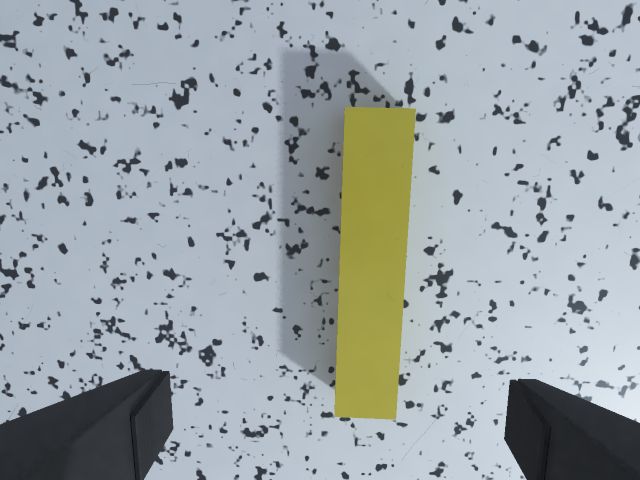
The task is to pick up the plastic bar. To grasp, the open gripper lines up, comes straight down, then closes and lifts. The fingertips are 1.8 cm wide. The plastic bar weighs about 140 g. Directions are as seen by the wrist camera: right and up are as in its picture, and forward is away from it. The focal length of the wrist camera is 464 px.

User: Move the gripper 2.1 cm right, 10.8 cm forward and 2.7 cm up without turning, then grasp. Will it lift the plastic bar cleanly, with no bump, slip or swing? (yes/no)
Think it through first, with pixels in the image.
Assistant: Open fingertips: (281, 274) and (461, 277)
Their height above the table: 3.0 cm
Way in: clear.
Between the pads: nothing. They close 0.2 cm short of it.
Answer: no
